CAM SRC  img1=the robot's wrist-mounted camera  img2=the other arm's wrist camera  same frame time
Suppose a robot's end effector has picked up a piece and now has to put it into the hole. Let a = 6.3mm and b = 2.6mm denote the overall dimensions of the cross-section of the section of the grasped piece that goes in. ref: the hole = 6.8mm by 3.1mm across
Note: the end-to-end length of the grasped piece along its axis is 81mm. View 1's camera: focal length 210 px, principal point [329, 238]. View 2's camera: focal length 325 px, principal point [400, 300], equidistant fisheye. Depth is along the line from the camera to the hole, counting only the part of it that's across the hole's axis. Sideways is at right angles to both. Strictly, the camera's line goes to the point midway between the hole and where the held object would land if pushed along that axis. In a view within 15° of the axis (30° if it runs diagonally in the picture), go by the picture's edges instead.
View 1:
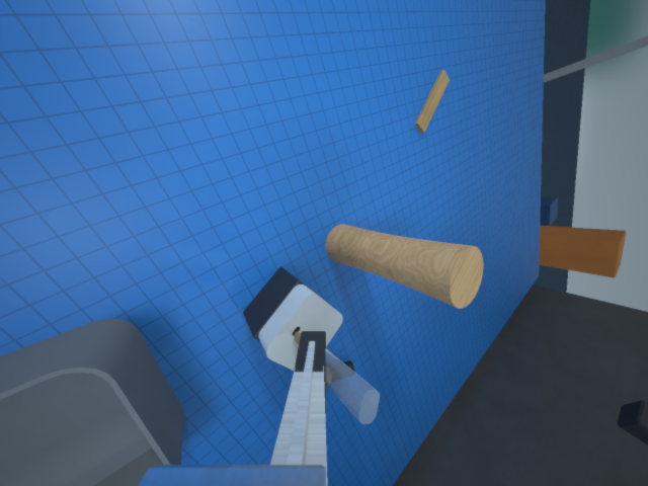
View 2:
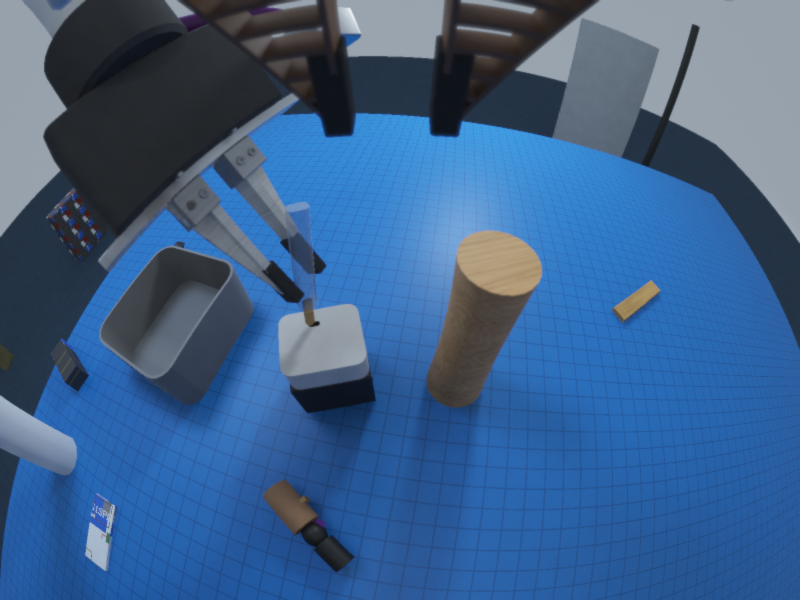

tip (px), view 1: [295, 335]
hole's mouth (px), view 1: [296, 331]
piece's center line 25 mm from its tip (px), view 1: [309, 348]
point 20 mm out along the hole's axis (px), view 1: [308, 346]
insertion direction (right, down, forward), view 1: [-0.53, -0.14, 0.84]
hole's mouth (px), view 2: [314, 324]
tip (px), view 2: [310, 324]
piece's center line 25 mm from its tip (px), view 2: [306, 294]
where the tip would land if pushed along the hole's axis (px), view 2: [310, 325]
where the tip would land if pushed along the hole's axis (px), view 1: [294, 334]
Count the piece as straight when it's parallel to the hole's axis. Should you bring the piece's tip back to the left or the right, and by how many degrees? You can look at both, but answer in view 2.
The right, 9°
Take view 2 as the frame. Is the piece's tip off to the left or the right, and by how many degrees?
The left, 9°
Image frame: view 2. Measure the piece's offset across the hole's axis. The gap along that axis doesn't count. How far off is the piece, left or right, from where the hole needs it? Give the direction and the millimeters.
2 mm left
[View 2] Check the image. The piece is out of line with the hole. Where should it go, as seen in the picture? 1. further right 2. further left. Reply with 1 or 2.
1
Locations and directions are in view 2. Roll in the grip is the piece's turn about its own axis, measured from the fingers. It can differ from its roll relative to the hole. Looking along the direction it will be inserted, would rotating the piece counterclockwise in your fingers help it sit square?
Yes
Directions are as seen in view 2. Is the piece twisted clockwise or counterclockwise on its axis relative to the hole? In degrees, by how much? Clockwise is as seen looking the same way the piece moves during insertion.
Can't tell exactly from this view: probably between 9 degrees counterclockwise and 38 degrees counterclockwise. I'd look again from closer, or from another side.
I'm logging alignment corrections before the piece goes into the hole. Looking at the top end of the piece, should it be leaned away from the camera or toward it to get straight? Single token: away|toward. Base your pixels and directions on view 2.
toward
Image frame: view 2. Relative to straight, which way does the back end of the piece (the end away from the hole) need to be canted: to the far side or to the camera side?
Camera side
